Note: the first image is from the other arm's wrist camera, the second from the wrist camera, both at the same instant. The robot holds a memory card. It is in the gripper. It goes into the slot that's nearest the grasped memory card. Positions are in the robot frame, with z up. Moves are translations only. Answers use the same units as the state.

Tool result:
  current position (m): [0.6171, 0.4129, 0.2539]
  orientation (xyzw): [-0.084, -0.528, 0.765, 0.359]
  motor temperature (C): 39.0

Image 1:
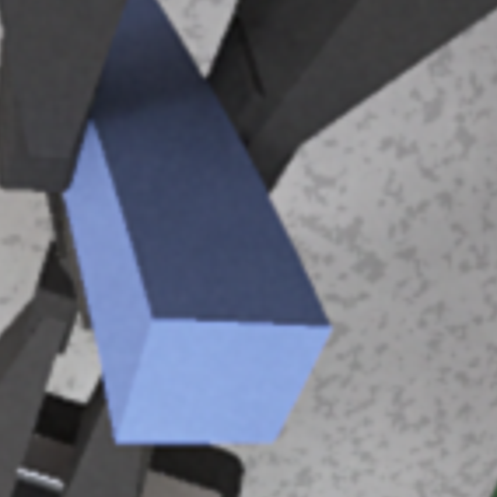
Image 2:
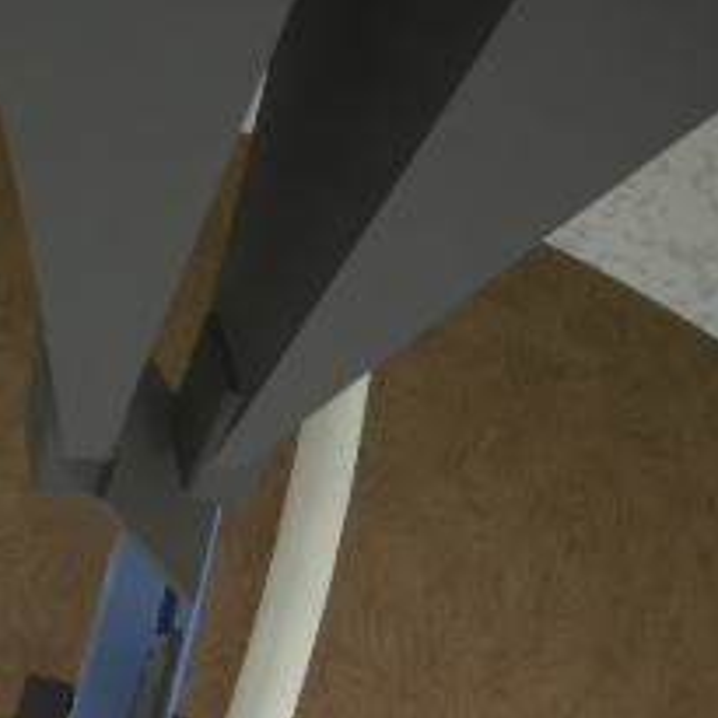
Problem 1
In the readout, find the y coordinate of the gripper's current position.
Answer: 0.4129
